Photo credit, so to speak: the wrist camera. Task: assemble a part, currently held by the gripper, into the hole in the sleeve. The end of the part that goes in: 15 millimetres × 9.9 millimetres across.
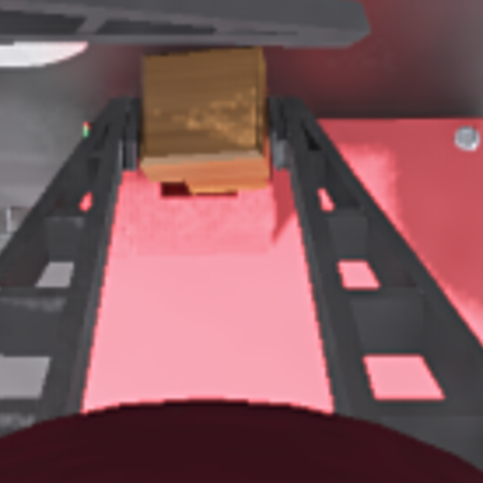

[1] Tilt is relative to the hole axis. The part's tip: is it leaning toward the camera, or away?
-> toward
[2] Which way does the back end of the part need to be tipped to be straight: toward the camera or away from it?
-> The back end needs to be tipped toward the camera.
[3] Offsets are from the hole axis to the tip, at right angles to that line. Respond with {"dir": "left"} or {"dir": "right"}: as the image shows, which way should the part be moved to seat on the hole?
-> {"dir": "left"}
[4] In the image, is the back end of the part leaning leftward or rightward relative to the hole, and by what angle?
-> Leftward, 9°
